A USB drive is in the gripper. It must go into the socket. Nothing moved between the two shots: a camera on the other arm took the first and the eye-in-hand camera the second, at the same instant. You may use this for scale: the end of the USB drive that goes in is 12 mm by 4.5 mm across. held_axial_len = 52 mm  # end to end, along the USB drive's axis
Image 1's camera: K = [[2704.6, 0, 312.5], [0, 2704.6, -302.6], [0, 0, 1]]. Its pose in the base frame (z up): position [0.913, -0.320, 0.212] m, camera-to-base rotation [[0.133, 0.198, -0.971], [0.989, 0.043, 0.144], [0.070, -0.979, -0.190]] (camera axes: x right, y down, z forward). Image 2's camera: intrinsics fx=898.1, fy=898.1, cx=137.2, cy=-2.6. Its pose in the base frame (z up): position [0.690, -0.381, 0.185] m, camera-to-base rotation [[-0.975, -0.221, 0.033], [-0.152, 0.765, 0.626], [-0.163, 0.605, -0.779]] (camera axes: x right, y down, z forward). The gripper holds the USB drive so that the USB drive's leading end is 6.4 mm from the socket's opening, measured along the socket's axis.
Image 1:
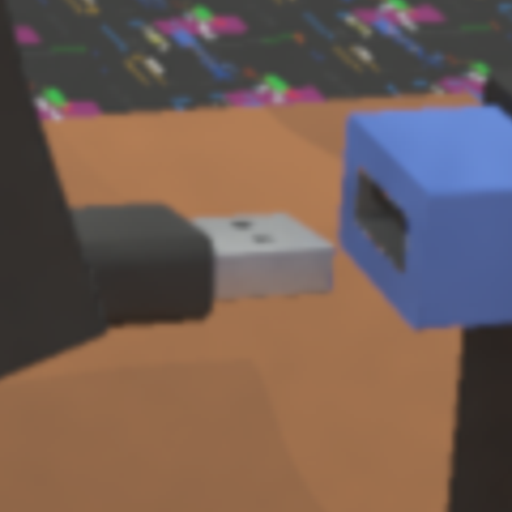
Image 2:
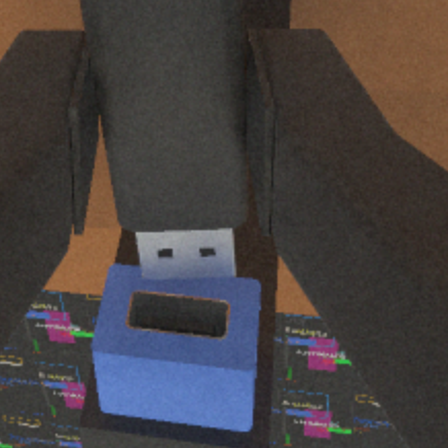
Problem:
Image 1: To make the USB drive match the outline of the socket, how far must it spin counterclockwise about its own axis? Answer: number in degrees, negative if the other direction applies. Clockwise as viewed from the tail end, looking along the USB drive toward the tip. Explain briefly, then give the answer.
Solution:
Across its tip, its midline runs from (308, 276) to (310, 228)
Matched to the socket, that would run from (306, 275) to (311, 229)
So it's rolled about 8° counterclockwise
Answer: -8
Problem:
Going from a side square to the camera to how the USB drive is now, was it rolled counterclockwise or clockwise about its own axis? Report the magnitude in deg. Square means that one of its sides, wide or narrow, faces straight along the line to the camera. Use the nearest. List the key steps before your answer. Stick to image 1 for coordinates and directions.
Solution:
Across its tip, its midline runs from (308, 276) to (310, 228)
Square to the camera, that would run from (310, 277) to (307, 227)
So it's rolled about 16° clockwise
Answer: clockwise, 16°
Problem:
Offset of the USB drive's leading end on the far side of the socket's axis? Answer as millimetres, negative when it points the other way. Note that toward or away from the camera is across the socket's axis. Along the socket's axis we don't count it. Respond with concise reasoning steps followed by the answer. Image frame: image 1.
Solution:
Image 1: tip at (309, 252), socket at (381, 218)
Image 2: tip at (188, 264), socket at (178, 314)
Let g be the gap along the axis, d the offset away from image 1's camera, and s the offset downward in image 1
s ≈ 2.6 mm
In image 1 it looks 6.8 mm out along the axis: 0.93 g + 0.36 d = 6.8
In image 2 it looks 1.6 mm across the axis (right is positive): 0.97 d - 0.25 s = 1.6
Solving: g = 6.4 mm, d = 2.3 mm
Answer: 2.3
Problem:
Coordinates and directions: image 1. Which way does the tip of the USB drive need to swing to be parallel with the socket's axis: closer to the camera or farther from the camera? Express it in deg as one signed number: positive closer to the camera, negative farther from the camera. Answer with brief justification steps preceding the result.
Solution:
If it were straight, the USB drive would be seen about 71° from end-on
It's seen about 68° from end-on
Its tail end leans 71 - 68 = 3° closer to the camera, so its tip points farther from the camera
Answer: 3
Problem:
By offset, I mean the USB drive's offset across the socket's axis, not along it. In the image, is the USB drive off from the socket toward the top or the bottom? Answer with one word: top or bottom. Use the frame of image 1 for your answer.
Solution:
bottom
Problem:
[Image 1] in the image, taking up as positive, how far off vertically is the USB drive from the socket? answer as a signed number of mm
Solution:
-2.6 mm
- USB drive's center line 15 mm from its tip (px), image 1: (155, 262)
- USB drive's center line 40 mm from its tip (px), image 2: (165, 32)
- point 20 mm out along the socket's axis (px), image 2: (174, 216)
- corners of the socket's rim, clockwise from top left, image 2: (133, 291), (228, 302), (224, 338), (127, 326)
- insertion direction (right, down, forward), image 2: [0.05, 0.79, 0.61]
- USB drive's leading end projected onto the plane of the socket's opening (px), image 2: (189, 293)
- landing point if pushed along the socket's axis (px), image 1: (374, 247)
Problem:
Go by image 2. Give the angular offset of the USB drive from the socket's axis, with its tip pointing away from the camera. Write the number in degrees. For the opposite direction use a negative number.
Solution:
1
